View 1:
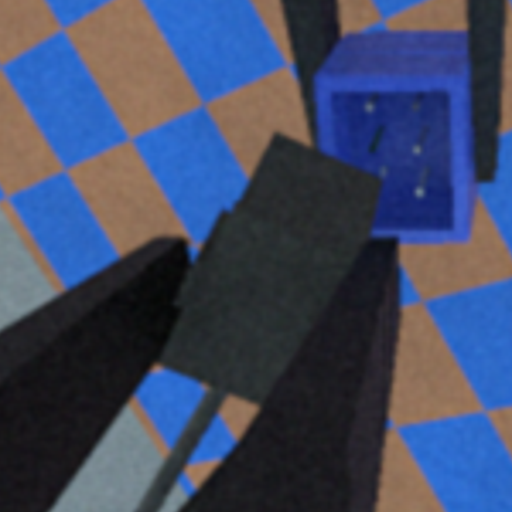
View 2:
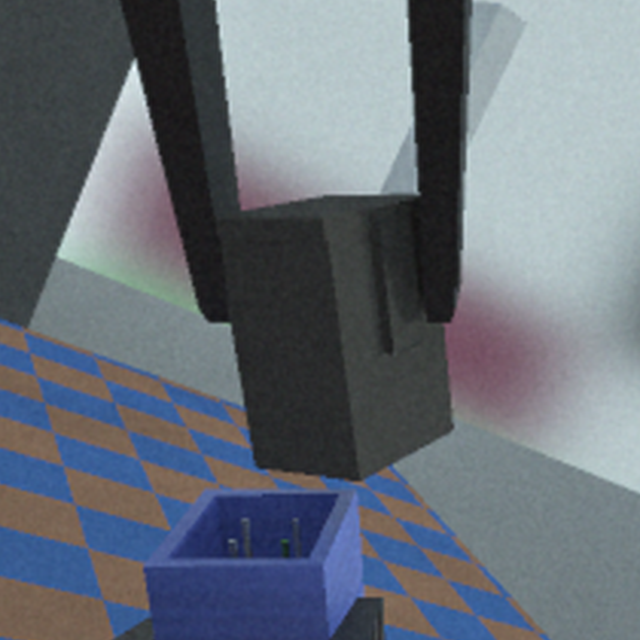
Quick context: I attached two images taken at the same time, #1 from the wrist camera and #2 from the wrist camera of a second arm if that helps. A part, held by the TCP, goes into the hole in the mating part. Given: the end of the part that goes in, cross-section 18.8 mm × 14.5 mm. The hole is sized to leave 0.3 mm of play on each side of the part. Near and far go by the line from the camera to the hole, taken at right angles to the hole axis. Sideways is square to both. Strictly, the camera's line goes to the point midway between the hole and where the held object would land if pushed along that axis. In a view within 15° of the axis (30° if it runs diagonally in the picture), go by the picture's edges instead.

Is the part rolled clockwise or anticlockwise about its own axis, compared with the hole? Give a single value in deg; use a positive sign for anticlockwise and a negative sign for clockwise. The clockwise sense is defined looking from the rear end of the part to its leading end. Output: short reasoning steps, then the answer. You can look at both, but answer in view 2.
Across its leading end, its midline runs from (308, 444) to (410, 456)
Matched to the hole, that would run from (295, 453) to (420, 446)
So it's rolled about 28° clockwise
Final answer: -28
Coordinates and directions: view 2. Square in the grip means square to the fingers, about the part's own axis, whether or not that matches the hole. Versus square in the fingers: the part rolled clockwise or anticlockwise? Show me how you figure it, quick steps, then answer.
Across its leading end, its midline runs from (308, 444) to (410, 456)
Square in the fingers, that would run from (295, 453) to (420, 446)
So it's rolled about 28° clockwise
Final answer: clockwise
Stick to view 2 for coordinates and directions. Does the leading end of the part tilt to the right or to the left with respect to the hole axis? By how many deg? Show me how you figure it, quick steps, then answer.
Leading end at (358, 449)
20 mm back along its center line: (335, 274)
If it were straight, that would be at (345, 274)
The difference has a component of 10.3 px to the left
At about 9.33 px/mm, that's 10.3 / 9.33 = 1.1 mm
Its rear end leans asin(1.1 / 20) = 3° that way, so its leading end points to the right
Final answer: 3° right
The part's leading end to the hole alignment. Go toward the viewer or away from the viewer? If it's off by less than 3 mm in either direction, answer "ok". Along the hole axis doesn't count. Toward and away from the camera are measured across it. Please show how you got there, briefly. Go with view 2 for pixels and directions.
View 2: leading end at (358, 449), hole at (259, 524)
View 1: leading end at (299, 216), hole at (393, 162)
Let g be the gap along the axis, d the offset away from view 2's camera, and s the offset to the right in view 2
s ≈ 11.9 mm
In view 2 it looks 7.4 mm out along the axis: 0.93 g + 0.36 d - 0.02 s = 7.4
In view 1 it looks 10.6 mm out along the axis: 0.37 g + 0.76 d + 0.53 s = 10.6
Solving: g = 7.4 mm, d = 2.0 mm
Final answer: ok
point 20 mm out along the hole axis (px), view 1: (371, 221)
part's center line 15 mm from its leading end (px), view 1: (280, 267)
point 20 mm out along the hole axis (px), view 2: (239, 351)
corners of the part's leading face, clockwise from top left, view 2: (255, 469), (356, 421), (454, 432), (360, 483)
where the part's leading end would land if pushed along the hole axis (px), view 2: (362, 509)
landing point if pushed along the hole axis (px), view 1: (310, 195)
